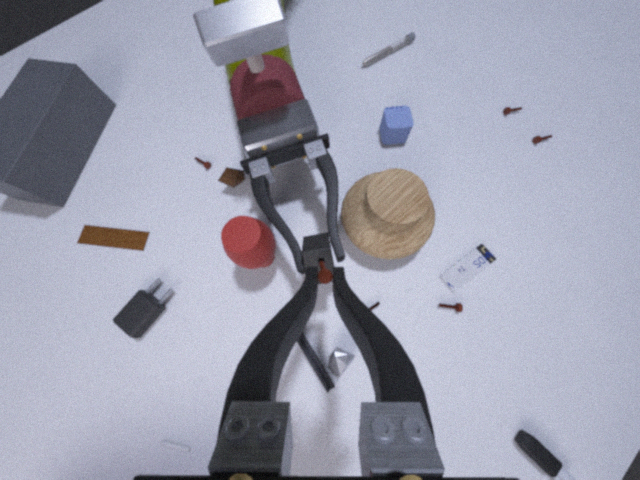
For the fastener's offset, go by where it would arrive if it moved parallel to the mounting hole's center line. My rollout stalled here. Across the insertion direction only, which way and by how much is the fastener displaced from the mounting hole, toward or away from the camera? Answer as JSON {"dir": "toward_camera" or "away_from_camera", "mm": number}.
{"dir": "toward_camera", "mm": 3.3}
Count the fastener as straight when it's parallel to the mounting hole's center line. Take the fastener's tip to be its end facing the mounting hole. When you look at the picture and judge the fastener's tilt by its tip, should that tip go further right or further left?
The tip should go further right.
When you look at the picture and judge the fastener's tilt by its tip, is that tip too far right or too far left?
The tip is too far left.
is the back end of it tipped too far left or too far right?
right
